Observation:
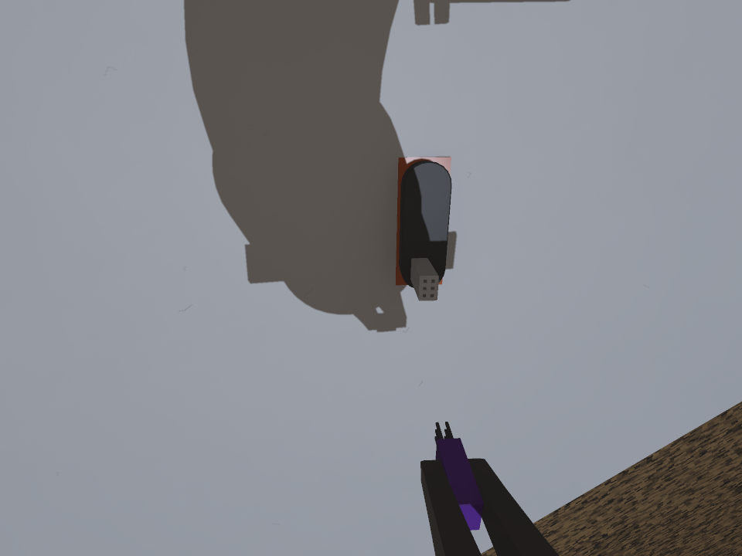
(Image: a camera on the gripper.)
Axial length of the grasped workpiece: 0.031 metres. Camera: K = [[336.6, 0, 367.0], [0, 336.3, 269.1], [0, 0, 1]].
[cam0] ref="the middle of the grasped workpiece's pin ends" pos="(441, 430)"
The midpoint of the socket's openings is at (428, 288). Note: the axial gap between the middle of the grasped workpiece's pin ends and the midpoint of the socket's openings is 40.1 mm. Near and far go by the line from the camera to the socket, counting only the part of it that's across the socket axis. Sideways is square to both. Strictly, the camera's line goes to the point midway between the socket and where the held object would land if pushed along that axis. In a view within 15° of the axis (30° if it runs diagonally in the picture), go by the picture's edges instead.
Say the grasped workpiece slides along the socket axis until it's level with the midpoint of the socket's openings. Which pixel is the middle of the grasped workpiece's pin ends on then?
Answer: (422, 364)
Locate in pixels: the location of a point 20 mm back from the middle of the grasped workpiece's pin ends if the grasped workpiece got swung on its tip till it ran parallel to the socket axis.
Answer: (455, 480)
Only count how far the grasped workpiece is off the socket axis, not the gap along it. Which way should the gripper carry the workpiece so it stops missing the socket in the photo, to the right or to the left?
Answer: It should carry it to the right.
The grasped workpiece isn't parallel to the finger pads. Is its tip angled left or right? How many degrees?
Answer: Left, 1.2 degrees
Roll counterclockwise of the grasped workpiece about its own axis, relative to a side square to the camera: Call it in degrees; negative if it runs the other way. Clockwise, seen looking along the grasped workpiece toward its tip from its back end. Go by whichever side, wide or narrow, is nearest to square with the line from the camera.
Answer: -15.8
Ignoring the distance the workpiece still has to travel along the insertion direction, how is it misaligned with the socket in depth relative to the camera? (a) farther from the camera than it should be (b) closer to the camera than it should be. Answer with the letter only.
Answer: a
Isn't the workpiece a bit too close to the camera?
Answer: No
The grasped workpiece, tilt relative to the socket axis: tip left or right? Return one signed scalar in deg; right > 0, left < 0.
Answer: -0.5
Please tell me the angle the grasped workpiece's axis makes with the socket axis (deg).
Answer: 2.4 degrees
